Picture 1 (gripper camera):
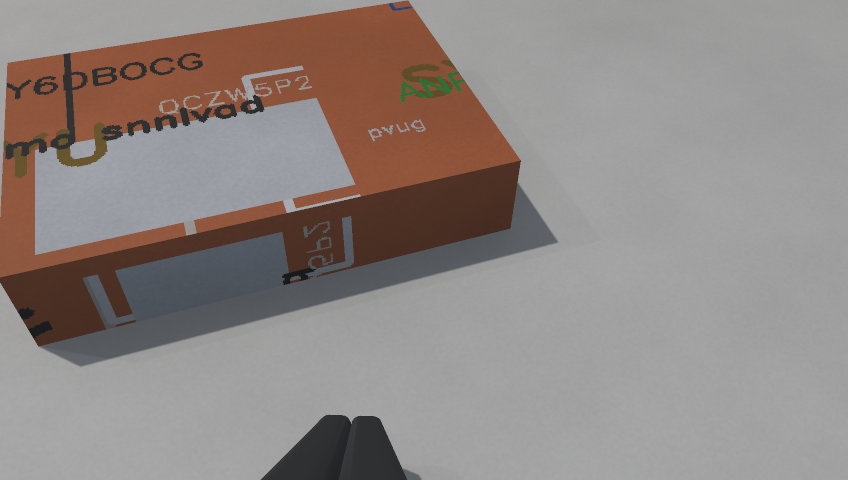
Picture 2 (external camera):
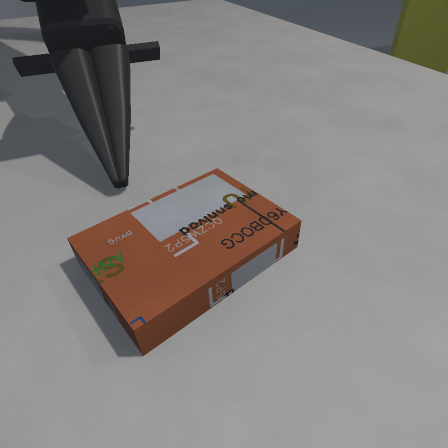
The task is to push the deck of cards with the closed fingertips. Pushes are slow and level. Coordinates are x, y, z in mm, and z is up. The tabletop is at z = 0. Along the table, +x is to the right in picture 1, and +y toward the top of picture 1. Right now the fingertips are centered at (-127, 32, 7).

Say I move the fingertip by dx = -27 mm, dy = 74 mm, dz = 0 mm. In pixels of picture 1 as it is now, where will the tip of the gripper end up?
(255, 145)

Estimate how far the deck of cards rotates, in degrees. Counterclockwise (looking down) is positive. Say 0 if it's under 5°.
0
